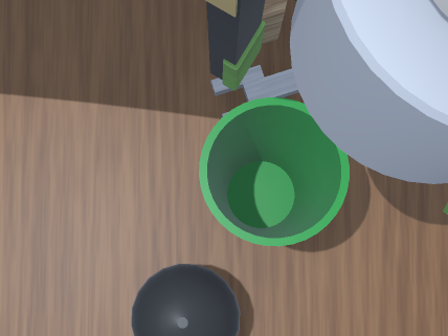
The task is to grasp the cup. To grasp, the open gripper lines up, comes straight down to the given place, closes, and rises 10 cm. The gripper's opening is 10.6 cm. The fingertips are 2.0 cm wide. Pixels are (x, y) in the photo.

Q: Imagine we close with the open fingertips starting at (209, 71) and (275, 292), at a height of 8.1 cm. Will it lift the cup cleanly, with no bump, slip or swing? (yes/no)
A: yes
